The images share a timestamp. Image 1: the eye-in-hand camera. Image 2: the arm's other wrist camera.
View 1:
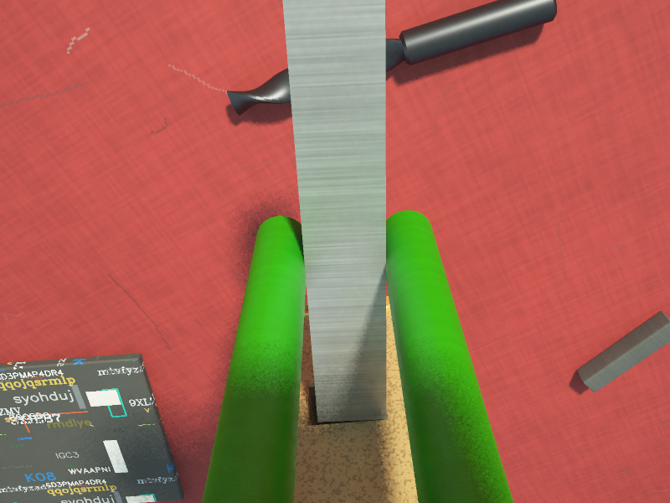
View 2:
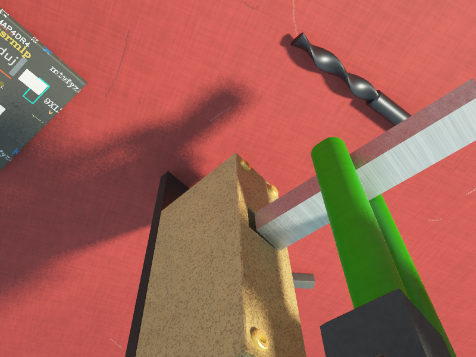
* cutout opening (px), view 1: (345, 400)
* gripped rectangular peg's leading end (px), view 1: (351, 403)
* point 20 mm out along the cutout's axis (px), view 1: (336, 330)
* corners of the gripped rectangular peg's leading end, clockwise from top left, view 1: (318, 388), (383, 386), (386, 419), (317, 422)
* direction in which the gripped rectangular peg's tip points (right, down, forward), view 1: [0.05, 0.86, 0.51]
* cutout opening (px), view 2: (263, 228)
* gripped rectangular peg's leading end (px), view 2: (266, 232)
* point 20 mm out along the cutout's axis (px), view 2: (302, 201)
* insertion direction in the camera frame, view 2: [-0.74, 0.56, 0.37]
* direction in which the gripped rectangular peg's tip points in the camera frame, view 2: [-0.78, 0.52, 0.36]
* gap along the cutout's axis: 0.001 m
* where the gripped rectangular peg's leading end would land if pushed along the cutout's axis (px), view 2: (265, 232)
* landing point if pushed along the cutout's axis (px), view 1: (351, 405)
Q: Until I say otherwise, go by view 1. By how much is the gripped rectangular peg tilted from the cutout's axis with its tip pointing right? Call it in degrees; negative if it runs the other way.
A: -3
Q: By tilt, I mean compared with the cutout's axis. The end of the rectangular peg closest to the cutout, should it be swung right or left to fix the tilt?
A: It should be swung right.
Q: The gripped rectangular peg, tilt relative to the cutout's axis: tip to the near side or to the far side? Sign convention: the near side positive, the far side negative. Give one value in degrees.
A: -1
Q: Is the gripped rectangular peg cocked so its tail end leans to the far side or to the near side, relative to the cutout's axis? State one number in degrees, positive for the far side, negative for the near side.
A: -1
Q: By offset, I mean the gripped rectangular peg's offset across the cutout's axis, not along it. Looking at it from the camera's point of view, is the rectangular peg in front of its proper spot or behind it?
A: front
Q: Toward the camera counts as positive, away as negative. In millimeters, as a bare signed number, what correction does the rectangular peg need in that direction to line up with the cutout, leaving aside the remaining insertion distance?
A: -2
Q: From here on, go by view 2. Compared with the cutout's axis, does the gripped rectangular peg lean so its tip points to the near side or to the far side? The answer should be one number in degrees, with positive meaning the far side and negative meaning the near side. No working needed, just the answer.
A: -1
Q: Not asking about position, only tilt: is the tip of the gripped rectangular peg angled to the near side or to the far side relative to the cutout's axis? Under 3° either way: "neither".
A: neither
